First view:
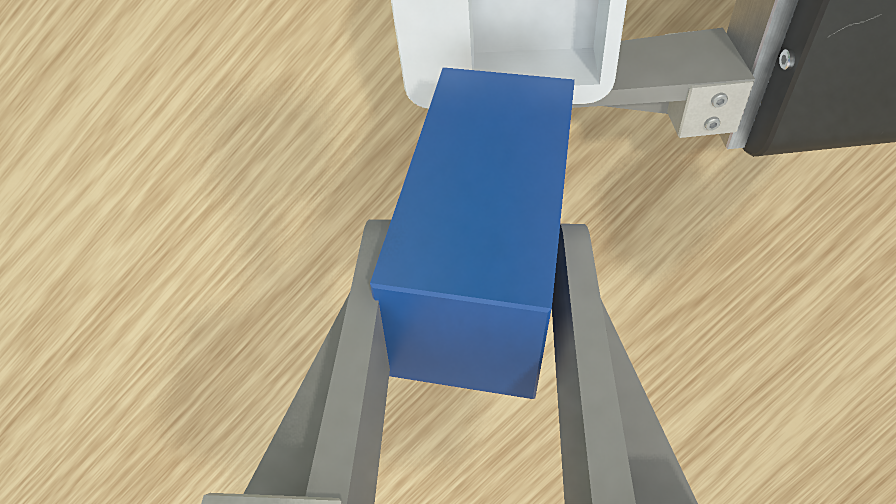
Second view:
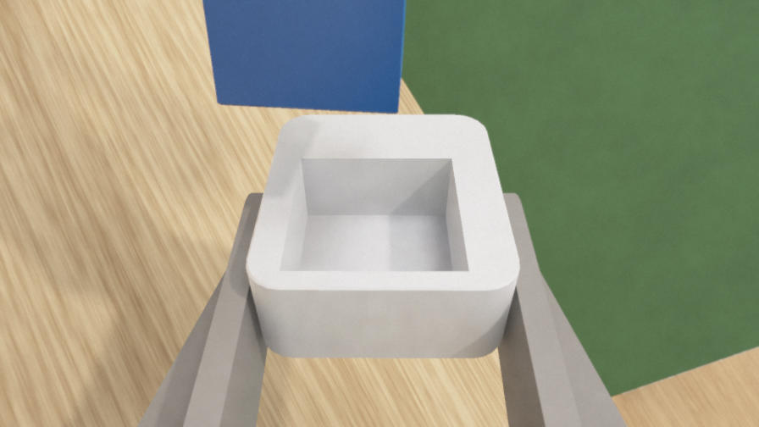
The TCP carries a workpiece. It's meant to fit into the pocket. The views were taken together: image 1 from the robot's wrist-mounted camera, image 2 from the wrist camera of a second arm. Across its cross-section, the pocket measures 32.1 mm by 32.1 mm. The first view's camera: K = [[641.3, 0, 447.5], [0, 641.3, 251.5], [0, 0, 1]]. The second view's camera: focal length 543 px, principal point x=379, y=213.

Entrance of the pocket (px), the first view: x=537, y=30
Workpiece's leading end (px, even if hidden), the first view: x=504, y=125
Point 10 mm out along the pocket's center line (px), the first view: x=539, y=54
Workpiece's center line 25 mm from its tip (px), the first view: x=488, y=202
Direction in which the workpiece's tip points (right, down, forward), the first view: [0.18, -0.75, 0.64]
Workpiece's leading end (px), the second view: x=321, y=78
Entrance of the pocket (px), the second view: x=375, y=208
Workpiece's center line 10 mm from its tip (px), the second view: x=319, y=19
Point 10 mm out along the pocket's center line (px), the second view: x=374, y=166
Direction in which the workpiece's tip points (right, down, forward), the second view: [-0.03, 0.83, 0.56]
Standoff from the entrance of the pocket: 22.8 mm
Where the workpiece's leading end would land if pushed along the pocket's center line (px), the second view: x=329, y=181
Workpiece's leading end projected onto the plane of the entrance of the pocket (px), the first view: x=503, y=65
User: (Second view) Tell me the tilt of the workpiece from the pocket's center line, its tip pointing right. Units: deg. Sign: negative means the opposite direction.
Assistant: -2
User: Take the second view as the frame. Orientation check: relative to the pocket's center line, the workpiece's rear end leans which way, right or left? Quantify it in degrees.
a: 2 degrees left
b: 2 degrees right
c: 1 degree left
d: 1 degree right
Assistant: b
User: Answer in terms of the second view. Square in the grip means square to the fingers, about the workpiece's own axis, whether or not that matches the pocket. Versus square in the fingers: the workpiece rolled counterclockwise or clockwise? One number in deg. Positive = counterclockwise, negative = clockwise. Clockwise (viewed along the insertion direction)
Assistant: 0
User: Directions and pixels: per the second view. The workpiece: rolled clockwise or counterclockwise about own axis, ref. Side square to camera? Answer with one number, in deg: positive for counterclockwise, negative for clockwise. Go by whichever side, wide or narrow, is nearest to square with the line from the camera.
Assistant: -9
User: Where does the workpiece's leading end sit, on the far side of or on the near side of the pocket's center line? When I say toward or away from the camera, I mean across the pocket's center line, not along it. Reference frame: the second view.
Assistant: Far side
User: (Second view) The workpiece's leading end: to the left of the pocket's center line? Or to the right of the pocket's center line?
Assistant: Left
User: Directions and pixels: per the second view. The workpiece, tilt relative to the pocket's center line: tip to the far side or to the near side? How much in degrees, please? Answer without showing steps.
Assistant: 8 degrees to the near side
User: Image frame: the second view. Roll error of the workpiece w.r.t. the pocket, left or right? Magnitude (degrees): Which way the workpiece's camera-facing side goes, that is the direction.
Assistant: 3 degrees left
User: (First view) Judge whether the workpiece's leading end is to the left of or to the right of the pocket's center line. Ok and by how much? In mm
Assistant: 8.6 mm left
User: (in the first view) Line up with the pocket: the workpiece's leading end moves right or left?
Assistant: Right
